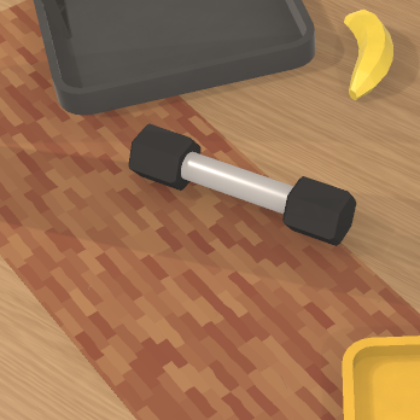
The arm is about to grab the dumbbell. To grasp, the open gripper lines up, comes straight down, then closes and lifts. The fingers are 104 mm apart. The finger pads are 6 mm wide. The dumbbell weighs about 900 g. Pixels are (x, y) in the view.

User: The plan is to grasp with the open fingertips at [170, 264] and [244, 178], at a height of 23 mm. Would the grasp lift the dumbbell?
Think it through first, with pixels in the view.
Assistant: Way in: a finger hits the dumbbell at [246, 172].
Answer: No.
